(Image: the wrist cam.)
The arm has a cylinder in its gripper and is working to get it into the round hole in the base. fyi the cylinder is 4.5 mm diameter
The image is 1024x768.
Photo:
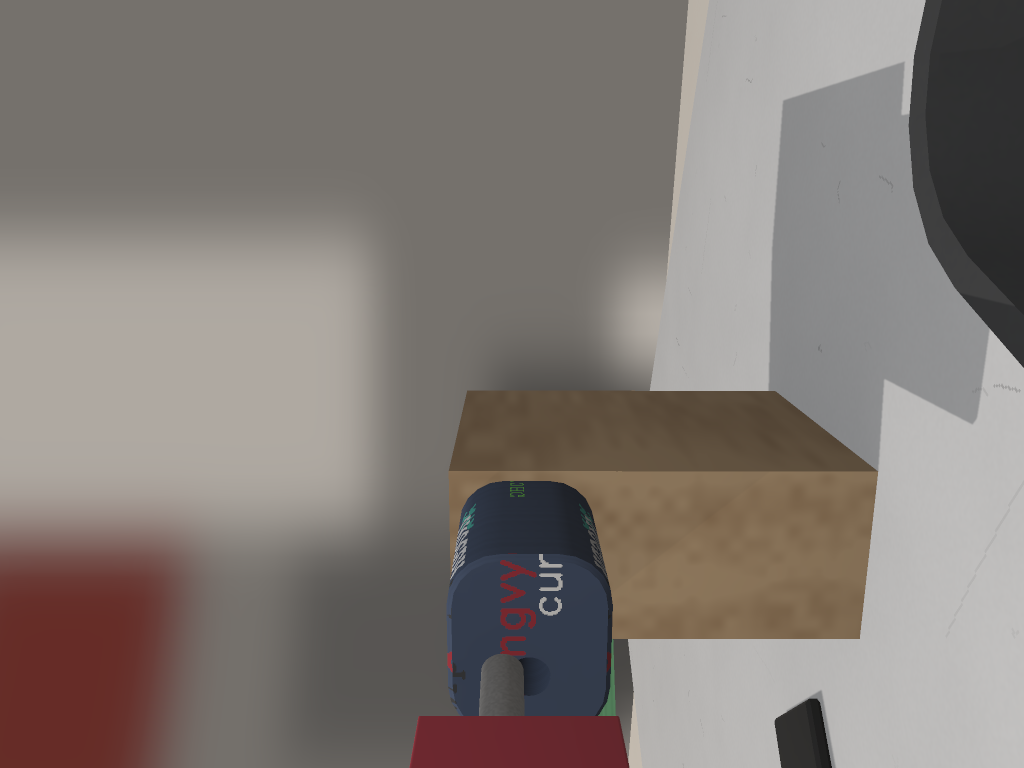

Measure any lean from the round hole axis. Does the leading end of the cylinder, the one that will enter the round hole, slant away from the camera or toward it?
toward
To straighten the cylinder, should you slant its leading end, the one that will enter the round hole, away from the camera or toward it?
away
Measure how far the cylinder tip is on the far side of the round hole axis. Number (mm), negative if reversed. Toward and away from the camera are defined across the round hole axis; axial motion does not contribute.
-3
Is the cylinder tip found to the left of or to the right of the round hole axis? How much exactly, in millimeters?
left, 3 mm
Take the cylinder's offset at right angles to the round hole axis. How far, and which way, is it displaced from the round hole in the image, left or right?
3 mm left
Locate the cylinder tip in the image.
(502,671)
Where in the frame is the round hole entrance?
(529,676)
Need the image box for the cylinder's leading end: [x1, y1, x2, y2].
[481, 653, 523, 689]
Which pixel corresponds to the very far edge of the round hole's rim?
(529,695)
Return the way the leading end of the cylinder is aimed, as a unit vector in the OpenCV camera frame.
[0.00, -0.30, 0.95]
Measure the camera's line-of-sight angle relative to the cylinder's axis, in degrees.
37 degrees
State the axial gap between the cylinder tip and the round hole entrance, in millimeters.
3 mm
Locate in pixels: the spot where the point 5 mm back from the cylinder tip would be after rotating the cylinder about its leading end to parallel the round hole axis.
(501,700)
